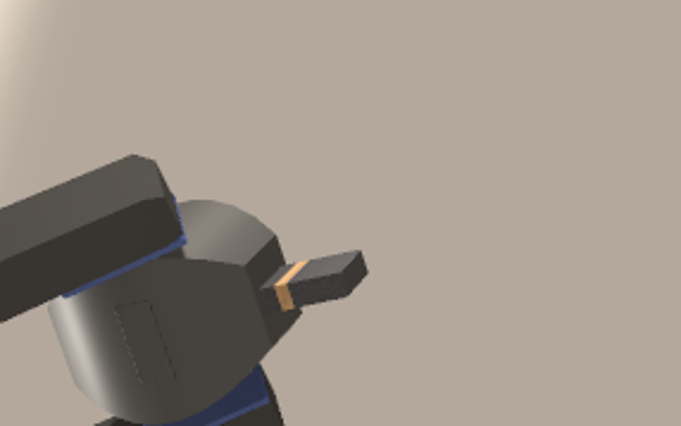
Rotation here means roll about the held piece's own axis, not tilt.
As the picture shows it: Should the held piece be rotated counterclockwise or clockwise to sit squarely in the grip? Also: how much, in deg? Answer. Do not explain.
Counterclockwise, 18 degrees
